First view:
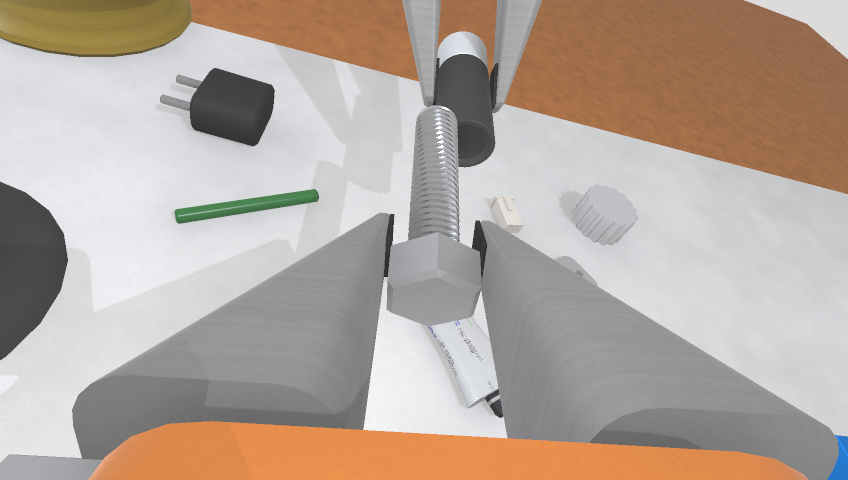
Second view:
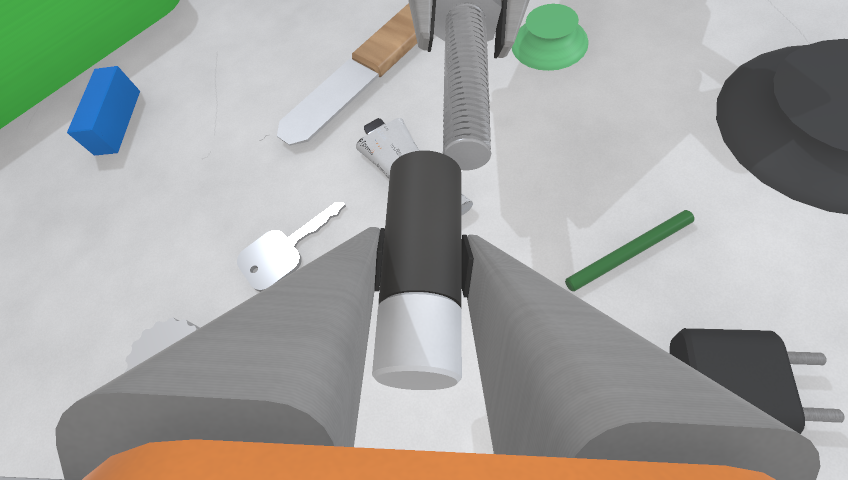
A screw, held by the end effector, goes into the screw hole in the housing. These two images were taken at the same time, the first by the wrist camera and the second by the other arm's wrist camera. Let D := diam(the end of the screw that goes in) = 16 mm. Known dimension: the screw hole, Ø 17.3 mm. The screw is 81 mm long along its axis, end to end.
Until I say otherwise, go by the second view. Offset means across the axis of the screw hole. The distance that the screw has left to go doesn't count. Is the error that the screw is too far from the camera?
No
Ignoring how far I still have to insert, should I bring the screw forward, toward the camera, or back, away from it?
I should bring it back.
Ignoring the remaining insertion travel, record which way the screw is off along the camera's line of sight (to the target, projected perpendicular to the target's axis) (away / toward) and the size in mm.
Toward, 9 mm
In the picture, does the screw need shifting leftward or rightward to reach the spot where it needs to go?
It needs shifting leftward.
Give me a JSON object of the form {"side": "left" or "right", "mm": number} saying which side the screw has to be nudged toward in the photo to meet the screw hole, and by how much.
{"side": "left", "mm": 13}
